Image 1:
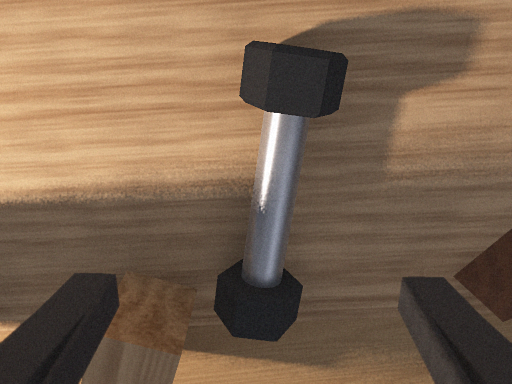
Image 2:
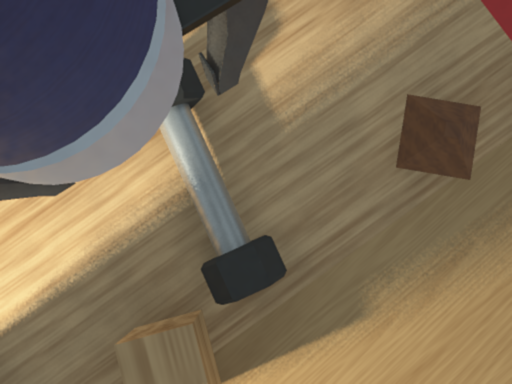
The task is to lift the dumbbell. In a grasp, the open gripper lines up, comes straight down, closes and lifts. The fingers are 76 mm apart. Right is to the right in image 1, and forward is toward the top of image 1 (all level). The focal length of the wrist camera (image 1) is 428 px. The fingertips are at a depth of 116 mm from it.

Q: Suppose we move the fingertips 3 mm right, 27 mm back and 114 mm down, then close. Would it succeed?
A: No

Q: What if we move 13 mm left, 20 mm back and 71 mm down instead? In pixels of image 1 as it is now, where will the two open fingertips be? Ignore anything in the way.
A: [143, 239] and [314, 241]

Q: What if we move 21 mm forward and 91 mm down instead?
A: [175, 136] and [343, 138]

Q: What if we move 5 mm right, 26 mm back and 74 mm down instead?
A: [187, 247] and [355, 249]
